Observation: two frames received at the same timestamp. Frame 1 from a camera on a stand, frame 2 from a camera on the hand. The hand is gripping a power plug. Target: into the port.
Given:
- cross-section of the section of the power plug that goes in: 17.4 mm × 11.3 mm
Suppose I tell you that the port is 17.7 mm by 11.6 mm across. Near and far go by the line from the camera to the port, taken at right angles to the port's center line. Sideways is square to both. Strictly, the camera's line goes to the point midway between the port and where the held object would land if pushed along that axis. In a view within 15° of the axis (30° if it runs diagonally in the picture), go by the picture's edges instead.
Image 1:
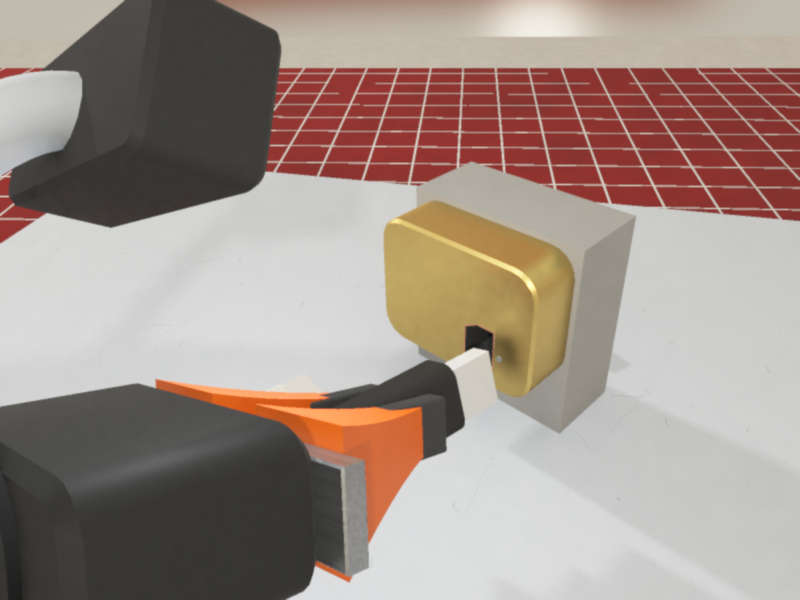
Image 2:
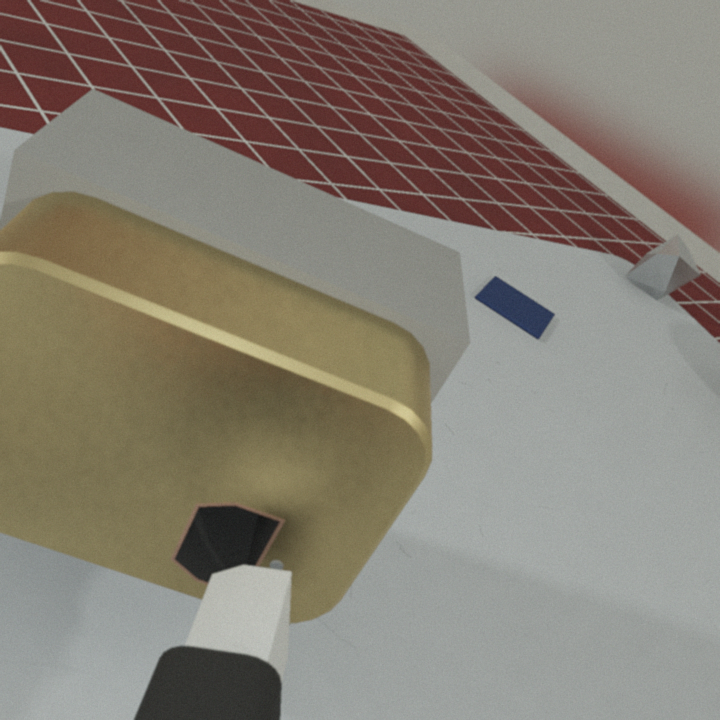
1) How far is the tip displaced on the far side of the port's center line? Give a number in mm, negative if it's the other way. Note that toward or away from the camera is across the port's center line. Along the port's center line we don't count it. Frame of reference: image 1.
-1.9

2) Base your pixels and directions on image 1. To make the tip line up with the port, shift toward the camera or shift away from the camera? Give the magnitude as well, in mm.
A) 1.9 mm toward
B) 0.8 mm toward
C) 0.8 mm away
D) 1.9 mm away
D

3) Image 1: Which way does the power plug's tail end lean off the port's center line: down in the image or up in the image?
Up

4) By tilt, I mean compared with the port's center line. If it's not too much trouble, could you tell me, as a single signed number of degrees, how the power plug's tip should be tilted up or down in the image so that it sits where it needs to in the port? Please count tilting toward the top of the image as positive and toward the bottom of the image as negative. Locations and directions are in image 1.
+5.9°

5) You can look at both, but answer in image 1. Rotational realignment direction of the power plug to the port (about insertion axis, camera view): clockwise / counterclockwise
clockwise

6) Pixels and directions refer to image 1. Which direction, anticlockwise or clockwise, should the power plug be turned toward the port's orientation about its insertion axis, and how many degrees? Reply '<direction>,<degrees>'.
clockwise,20.4

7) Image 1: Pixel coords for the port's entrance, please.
(478, 348)

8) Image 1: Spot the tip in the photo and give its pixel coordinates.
(481, 373)

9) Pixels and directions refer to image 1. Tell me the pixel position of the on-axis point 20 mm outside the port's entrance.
(438, 376)

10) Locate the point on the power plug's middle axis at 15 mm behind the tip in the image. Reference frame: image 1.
(447, 391)

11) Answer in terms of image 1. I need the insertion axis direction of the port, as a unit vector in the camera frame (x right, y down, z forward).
[0.70, -0.41, 0.59]

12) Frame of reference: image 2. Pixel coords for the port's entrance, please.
(223, 546)

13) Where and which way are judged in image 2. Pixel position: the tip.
(251, 609)

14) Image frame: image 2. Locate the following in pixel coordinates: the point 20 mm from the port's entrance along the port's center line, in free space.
(191, 663)

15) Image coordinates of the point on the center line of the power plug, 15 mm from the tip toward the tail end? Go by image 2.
(224, 697)

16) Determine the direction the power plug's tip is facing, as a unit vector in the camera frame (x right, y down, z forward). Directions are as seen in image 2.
[0.12, -0.48, 0.87]

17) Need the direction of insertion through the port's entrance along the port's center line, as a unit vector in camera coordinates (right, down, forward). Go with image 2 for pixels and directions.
[0.06, -0.55, 0.83]

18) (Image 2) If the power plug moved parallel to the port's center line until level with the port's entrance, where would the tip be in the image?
(259, 572)

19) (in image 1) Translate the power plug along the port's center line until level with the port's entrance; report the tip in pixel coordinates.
(494, 363)

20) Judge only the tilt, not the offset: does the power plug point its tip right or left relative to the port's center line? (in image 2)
Right

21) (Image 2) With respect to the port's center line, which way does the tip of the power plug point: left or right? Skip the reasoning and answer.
Right

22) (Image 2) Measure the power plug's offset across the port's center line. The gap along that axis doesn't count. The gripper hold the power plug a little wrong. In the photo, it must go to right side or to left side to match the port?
Left side
